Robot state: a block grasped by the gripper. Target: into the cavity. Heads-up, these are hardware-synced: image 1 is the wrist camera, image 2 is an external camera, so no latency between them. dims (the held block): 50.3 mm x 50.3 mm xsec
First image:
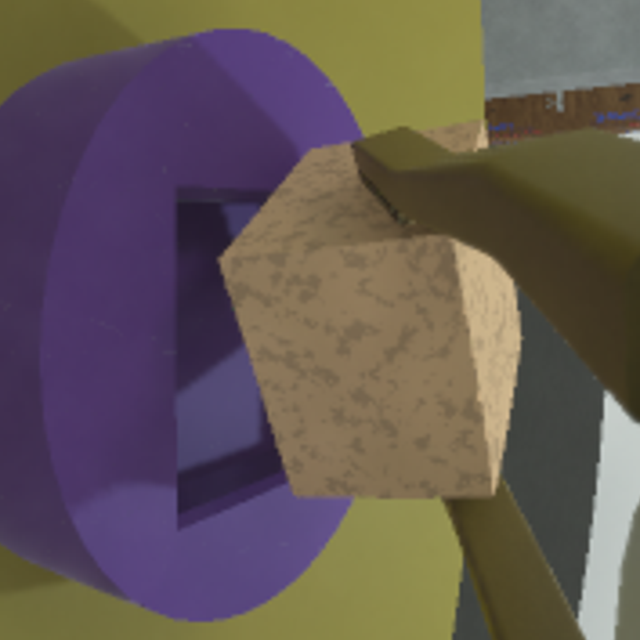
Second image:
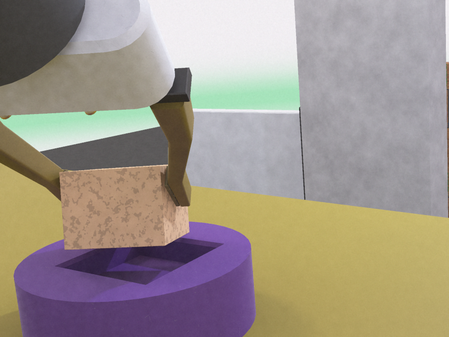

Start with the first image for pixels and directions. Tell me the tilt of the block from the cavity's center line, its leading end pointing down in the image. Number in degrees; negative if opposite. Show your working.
Leading end at [303, 313]
30 mm back along its center line: [453, 300]
If it were straight, that would be at [446, 318]
The difference has a component of 19.0 px up in the image
At about 5.57 px/mm, that's 19.0 / 5.57 = 3.4 mm
Its rear end leans asin(3.4 / 30) = 7° that way, so its leading end points down in the image
Final answer: +7
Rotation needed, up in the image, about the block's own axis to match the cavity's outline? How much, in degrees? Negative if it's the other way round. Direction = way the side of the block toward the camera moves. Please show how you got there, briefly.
Across its leading end, its midline runs from [270, 196] to [331, 415]
Matched to the cavity, that would run from [291, 186] to [313, 438]
So it's rolled about 26° down in the image
Final answer: +26
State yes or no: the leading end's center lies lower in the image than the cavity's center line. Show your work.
Leading end at [303, 313], cavity at [274, 343]
Gap along the axis ≈ 6.7 mm
Pushed straight in, it lands at [275, 312]
Its miss has a component of 31.4 px up in the image
Scale that way ≈ 4.97 px/mm
Offset = 31.4 / 4.97 = 6.3 mm
Final answer: No
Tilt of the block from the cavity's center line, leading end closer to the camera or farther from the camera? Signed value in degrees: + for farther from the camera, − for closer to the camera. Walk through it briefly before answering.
If it were straight, the block would be seen about 59° from end-on
It's seen about 67° from end-on
Its rear end leans 67 - 59 = 8° farther from the camera, so its leading end points closer to the camera
Final answer: -8
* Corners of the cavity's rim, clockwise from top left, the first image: [182, 197], [341, 203], [341, 448], [183, 518]
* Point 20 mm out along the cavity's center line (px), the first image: [363, 349]
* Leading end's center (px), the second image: [130, 240]
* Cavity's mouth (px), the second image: [141, 254]
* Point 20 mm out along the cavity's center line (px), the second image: [136, 217]
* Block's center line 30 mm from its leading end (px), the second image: [126, 182]
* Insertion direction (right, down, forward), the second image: [0.08, 0.98, 0.20]
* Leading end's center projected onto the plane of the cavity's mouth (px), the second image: [132, 253]
